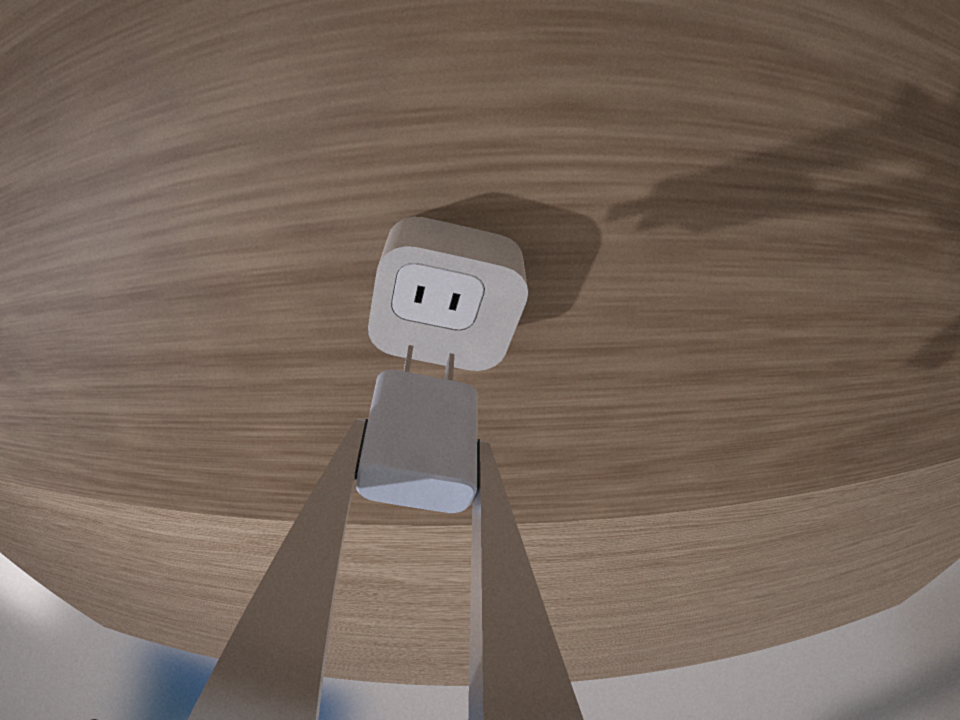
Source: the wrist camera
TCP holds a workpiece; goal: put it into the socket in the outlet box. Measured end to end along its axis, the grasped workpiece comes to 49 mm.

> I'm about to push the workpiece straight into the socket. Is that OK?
Yes. It's lined up and straight, so push it straight in.
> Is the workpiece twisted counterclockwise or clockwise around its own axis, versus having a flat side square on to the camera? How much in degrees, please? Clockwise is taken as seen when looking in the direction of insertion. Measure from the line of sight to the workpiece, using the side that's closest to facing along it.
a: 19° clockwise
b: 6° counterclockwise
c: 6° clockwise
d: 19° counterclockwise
c
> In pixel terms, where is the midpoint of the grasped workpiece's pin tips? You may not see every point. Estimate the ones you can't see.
(429, 356)
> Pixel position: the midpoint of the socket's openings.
(437, 298)
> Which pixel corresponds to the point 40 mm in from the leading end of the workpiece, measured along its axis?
(418, 462)
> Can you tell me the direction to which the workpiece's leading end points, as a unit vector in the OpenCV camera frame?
[0.00, -0.67, 0.74]
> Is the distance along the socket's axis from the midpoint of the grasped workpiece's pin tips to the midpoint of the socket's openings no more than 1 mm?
No
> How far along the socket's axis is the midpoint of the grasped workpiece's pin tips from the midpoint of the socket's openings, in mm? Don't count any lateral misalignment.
30.4 mm
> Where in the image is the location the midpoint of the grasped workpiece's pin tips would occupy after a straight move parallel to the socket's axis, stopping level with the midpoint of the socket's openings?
(436, 299)
